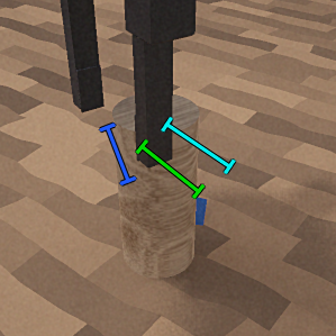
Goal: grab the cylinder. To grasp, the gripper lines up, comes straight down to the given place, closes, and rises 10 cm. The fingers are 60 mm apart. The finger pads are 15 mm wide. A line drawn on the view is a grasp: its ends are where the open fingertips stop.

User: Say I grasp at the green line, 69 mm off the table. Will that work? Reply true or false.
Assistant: true
